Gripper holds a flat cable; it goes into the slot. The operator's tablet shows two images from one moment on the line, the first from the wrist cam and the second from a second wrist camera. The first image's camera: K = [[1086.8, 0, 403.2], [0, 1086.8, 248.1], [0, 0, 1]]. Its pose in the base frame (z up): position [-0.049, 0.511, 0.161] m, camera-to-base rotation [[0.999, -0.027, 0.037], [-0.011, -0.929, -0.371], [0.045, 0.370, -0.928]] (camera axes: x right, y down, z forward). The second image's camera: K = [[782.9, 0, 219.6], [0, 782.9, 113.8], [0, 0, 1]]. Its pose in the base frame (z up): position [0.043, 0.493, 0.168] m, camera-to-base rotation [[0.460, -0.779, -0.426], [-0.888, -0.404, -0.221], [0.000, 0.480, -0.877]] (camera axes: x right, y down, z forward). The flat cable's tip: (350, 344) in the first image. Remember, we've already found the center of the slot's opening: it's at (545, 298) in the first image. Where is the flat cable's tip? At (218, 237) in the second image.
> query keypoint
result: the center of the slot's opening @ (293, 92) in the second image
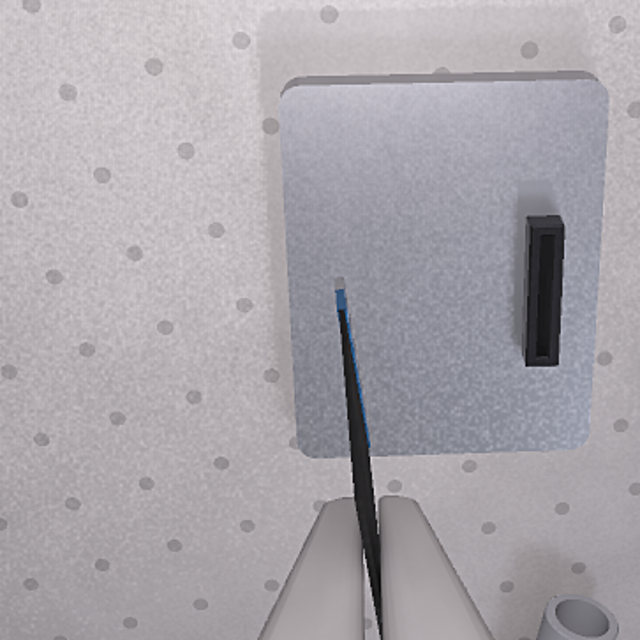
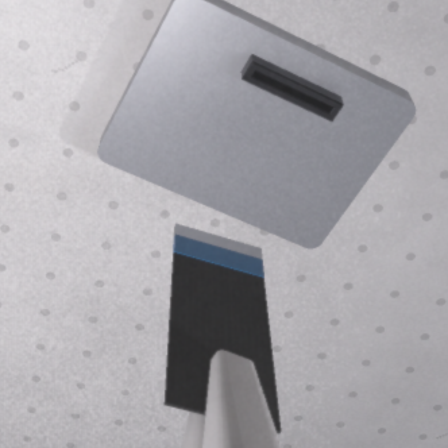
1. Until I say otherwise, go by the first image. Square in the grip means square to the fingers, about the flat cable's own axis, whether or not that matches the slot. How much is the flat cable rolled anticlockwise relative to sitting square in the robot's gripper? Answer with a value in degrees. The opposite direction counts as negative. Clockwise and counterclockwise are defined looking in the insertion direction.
+7.3

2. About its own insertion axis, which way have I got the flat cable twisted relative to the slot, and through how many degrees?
Counterclockwise, through 7.3 degrees.

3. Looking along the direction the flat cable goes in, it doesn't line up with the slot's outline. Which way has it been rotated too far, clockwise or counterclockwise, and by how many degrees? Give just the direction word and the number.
counterclockwise 7.3

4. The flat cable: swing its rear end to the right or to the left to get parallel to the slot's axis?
left

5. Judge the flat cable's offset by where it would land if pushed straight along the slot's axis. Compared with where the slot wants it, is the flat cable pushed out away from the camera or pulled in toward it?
Pulled in

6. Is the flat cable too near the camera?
Yes

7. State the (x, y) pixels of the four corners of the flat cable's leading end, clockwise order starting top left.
(334, 277), (343, 276), (366, 408), (357, 409)

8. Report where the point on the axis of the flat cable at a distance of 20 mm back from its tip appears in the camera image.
(358, 421)

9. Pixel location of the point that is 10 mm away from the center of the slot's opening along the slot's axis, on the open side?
(556, 326)

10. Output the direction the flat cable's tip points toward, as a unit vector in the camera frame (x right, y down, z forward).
[-0.09, -0.37, 0.93]

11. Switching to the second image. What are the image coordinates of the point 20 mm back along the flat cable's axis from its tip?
(219, 297)

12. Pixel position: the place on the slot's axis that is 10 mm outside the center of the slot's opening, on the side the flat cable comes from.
(297, 114)

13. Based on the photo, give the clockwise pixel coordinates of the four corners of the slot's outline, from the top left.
(255, 71), (333, 108), (329, 113), (252, 77)

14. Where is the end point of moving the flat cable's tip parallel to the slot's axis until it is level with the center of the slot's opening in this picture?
(218, 183)

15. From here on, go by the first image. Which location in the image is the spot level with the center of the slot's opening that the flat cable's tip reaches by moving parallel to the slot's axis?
(350, 281)

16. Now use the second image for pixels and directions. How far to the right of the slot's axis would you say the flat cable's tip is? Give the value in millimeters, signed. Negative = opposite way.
-19

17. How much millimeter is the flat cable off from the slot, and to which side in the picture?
19 mm to the left
